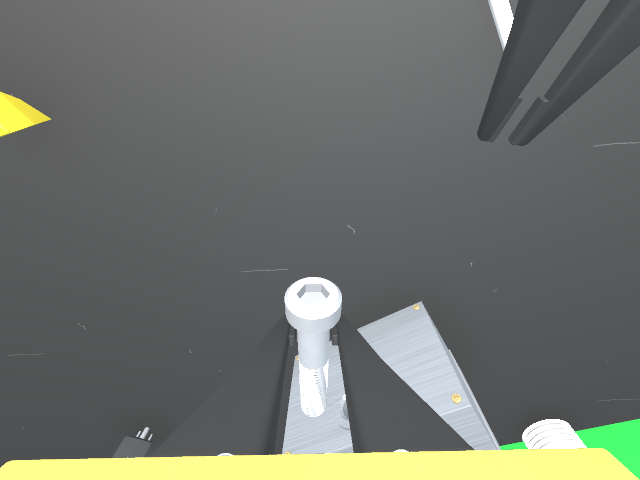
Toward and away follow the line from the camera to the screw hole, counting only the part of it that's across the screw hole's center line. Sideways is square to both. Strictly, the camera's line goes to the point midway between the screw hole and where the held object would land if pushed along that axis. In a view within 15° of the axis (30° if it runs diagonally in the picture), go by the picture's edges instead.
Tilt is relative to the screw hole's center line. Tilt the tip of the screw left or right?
Right
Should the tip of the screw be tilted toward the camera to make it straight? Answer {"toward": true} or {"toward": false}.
{"toward": true}
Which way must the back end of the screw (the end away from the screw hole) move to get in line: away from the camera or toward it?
Away from the camera
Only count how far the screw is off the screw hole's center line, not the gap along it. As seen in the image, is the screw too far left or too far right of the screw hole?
Too far left
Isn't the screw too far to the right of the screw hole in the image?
No
